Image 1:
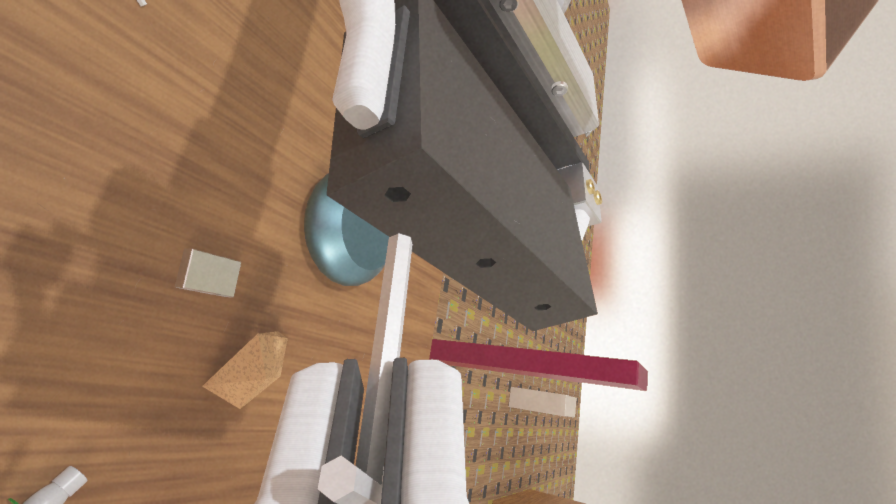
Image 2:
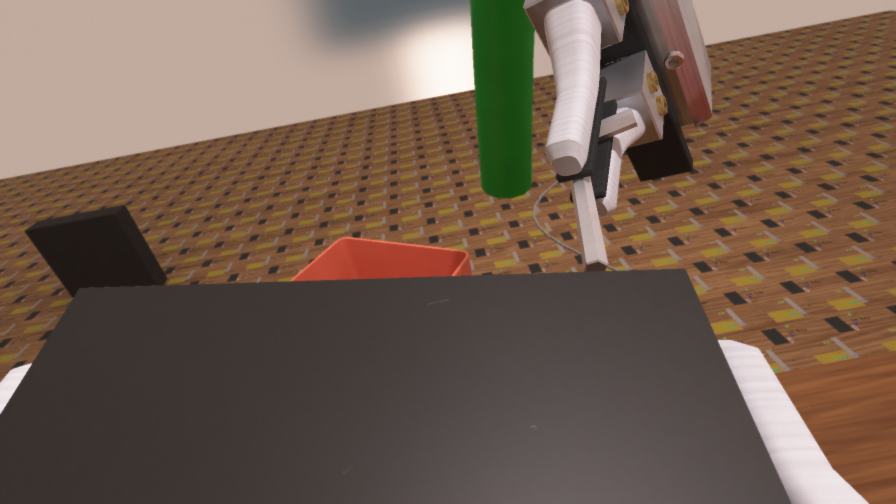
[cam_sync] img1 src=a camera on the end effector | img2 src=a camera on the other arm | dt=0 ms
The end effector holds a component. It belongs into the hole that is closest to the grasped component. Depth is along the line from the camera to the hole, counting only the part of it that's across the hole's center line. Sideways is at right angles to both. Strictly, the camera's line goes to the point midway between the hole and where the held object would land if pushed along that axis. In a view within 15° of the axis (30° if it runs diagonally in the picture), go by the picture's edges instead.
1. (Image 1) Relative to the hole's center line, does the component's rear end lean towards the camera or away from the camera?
towards
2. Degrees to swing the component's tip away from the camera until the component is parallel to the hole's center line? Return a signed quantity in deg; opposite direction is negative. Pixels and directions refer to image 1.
-3
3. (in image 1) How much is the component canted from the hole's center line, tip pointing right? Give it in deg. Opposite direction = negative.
6
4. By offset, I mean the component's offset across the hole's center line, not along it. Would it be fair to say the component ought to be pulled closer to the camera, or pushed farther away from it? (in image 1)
pulled
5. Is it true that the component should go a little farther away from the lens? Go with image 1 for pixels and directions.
No
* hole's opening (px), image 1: (397, 194)
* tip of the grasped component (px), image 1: (400, 239)
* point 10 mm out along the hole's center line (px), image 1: (397, 242)
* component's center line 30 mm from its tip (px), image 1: (377, 421)
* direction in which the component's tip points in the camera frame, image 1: [0.05, -0.83, 0.55]
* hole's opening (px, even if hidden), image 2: (615, 312)
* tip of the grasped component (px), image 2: (596, 268)
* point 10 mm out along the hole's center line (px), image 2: (601, 263)
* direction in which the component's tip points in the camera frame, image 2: [-0.08, 0.72, -0.69]
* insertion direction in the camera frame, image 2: [0.02, 0.75, -0.66]
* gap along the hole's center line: 9.0 mm
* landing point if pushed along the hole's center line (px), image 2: (608, 312)
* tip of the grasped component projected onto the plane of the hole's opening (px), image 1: (401, 197)
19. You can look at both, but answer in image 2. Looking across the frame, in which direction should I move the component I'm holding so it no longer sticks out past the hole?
To the right.
